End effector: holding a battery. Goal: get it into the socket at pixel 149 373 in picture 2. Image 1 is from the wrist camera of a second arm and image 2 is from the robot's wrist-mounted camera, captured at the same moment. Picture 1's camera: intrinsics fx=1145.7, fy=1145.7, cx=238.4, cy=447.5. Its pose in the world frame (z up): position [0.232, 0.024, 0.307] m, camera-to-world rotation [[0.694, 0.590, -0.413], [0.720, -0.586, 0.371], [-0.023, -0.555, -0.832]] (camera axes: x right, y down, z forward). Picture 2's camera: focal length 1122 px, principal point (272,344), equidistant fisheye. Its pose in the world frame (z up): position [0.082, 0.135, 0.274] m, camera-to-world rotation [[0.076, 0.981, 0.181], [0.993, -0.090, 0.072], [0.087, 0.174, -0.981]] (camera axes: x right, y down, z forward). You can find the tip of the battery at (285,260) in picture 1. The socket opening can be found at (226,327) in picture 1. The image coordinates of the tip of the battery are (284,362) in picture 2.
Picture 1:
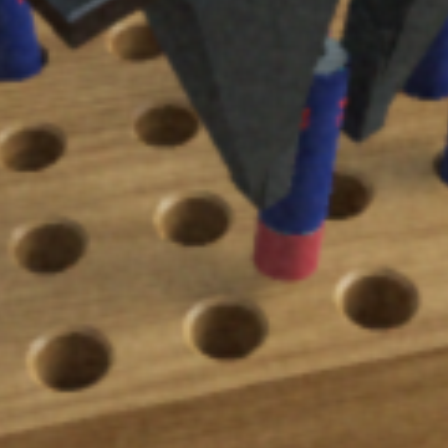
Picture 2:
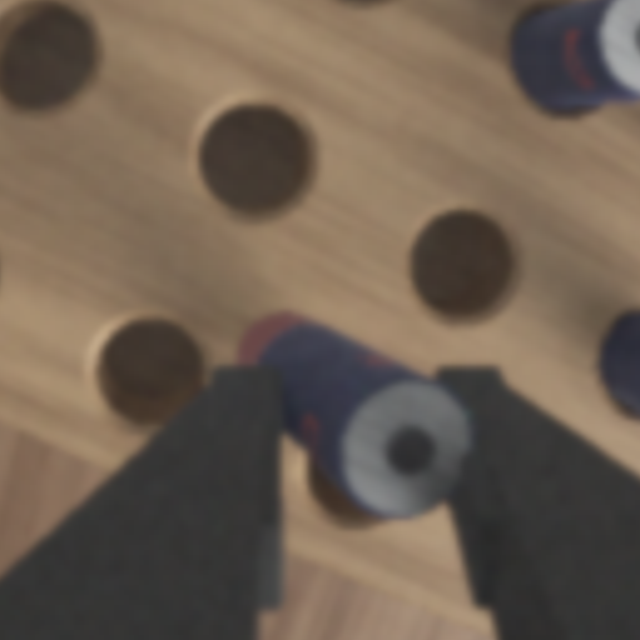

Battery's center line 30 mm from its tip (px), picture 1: (300,144)
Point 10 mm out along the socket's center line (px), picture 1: (224,296)
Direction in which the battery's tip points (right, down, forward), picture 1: [-0.07, 0.64, 0.77]
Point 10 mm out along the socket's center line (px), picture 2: (148,388)
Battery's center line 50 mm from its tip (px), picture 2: (407,449)
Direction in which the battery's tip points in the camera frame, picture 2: [-0.22, -0.15, 0.96]
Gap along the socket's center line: 5.7 mm
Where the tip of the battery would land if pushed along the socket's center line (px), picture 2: (281,354)
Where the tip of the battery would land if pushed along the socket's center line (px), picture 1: (284,278)

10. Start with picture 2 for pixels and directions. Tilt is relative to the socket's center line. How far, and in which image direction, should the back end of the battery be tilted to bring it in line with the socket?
8° to the left

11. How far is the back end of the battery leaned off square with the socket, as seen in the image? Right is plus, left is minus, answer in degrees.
8°

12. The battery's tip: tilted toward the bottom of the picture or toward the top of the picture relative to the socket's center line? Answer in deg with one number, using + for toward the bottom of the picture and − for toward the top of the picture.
+1

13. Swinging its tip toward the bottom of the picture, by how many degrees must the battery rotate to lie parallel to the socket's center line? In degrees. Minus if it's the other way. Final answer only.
-1

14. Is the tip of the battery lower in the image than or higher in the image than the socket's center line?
Higher

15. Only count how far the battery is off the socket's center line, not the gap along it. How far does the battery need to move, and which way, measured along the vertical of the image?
2.4 mm toward the bottom

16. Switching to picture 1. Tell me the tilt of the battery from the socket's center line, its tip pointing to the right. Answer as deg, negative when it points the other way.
-5

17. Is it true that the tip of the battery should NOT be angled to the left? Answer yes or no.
yes
